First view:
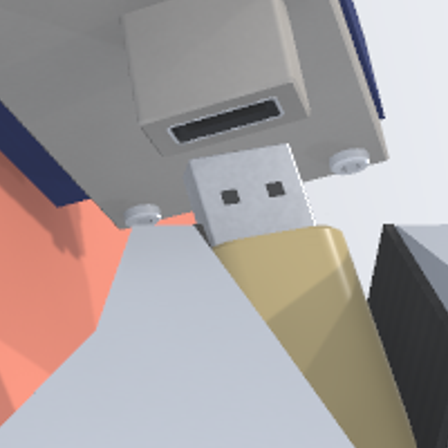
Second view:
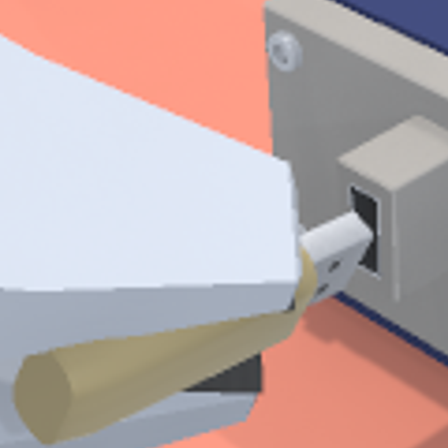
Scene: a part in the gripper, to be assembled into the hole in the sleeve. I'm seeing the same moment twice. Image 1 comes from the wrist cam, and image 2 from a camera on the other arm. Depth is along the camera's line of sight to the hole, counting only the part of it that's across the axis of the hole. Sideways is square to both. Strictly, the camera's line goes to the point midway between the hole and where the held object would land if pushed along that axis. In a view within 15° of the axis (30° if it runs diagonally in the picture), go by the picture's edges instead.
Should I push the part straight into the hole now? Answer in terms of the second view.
No. Swing the part's tail end 4° down in the image and 4° away from the camera, pivoting on its leading end. Twist it 25° counterclockwise, as seen from its tail end. Shift the part 1.0 mm up in the image and 1.0 mm away from the camera. Then push it straight in.
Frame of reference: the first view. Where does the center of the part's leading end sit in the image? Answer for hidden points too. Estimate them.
(234, 159)
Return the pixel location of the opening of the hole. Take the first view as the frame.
(225, 121)
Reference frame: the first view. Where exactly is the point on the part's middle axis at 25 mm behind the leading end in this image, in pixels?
(298, 358)
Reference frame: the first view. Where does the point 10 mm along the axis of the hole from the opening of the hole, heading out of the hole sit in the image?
(241, 199)
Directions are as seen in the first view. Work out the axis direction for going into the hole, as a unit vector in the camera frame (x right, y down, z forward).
[-0.10, -0.92, 0.38]
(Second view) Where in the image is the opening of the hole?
(365, 231)
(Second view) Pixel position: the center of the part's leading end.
(349, 249)
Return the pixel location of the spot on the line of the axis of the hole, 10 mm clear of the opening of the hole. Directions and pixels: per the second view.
(309, 263)
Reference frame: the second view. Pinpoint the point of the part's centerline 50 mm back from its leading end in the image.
(43, 393)
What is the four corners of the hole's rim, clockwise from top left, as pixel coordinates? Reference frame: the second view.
(351, 185), (376, 200), (379, 276), (354, 261)
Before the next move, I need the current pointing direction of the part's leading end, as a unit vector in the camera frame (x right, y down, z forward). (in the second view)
[0.79, -0.29, 0.54]
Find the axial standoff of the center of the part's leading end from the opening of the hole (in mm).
4.3 mm
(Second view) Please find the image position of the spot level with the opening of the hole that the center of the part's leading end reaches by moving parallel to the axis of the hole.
(373, 235)
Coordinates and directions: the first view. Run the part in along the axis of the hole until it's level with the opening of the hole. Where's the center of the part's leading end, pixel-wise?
(228, 126)
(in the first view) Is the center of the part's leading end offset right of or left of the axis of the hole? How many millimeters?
Right, 0.2 mm
